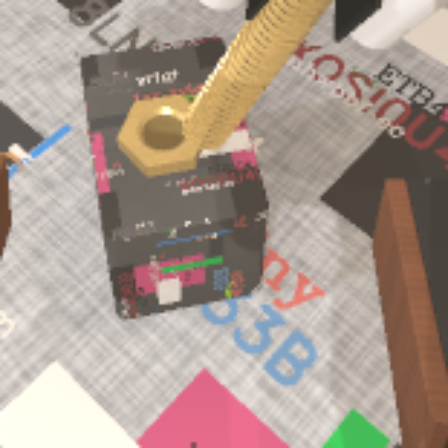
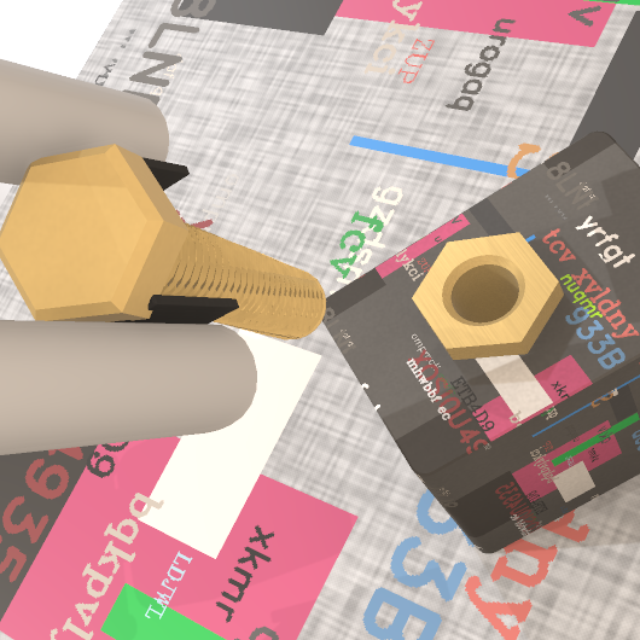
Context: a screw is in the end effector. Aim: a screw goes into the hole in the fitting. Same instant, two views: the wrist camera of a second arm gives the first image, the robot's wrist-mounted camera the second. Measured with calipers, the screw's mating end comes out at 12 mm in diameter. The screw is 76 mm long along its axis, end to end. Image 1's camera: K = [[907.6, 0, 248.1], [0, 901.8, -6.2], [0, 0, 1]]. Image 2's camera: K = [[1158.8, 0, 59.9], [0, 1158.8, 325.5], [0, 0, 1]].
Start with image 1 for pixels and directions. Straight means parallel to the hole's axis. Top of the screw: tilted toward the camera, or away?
Toward

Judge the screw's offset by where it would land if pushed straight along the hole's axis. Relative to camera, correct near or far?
Far

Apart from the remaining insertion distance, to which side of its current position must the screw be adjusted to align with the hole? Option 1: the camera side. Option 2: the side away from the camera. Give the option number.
2

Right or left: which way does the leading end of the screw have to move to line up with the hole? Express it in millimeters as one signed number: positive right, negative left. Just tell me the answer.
-10.3

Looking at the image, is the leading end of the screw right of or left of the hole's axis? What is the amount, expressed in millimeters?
right, 10.3 mm

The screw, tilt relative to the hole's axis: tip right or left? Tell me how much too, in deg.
left, 20 deg
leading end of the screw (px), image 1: (204, 128)
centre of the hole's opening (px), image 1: (163, 129)
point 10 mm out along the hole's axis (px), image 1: (162, 108)
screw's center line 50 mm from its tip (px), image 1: (292, 6)
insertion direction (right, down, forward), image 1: [-0.03, 0.69, 0.72]
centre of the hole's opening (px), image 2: (482, 290)
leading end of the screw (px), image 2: (293, 305)
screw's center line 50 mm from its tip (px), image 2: (167, 264)
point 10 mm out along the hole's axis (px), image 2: (469, 264)
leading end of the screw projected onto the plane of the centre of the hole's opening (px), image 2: (365, 395)
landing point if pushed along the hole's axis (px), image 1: (204, 212)

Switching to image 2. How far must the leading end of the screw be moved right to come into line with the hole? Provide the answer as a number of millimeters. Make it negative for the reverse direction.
24.9

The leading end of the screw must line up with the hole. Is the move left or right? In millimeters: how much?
right, 24.9 mm
